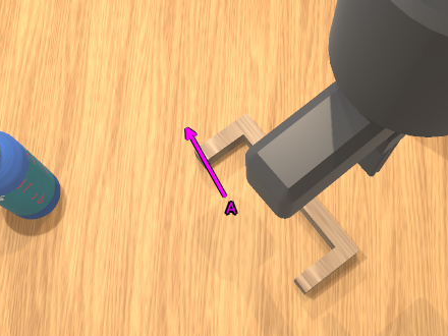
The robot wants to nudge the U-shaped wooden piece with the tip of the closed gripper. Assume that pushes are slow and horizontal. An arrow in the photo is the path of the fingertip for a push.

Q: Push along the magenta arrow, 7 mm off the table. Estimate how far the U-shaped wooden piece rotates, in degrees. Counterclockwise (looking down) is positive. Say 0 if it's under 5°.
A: -14

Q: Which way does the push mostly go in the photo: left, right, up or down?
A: up
